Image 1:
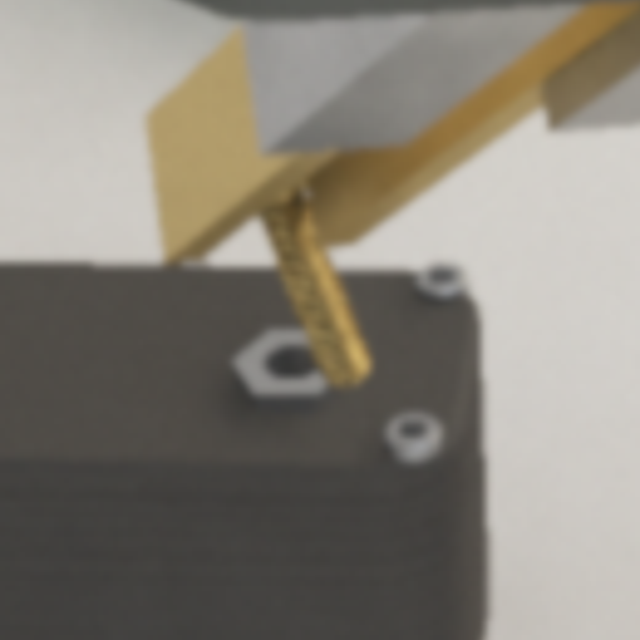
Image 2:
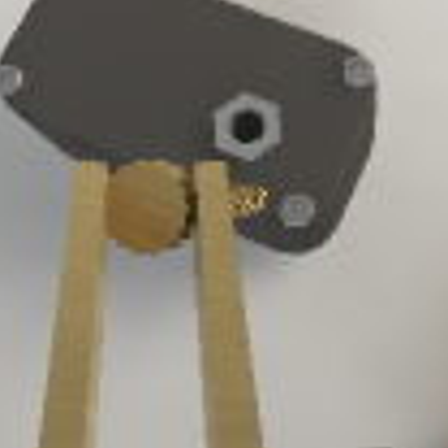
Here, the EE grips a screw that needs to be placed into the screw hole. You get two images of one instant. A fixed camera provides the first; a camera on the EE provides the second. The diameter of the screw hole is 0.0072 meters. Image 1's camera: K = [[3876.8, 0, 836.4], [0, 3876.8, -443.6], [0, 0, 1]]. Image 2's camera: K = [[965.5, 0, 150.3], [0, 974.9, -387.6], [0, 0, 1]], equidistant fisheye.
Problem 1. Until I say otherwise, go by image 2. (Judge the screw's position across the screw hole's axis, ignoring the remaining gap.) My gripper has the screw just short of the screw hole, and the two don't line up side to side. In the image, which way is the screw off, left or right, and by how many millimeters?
Right, 1 mm
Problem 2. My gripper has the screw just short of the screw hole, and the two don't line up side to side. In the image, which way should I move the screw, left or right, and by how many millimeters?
Left, 1 mm
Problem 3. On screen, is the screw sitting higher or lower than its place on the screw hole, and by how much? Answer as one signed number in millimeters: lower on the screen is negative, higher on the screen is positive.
-17 mm
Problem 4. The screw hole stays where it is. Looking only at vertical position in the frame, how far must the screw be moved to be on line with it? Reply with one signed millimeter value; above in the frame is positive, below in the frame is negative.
+17 mm
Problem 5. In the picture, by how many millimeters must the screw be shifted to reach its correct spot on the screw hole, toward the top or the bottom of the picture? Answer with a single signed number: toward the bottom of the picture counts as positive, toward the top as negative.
-17 mm
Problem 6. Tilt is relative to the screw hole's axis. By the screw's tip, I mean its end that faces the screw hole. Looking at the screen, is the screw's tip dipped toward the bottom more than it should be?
No
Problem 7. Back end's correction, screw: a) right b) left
a
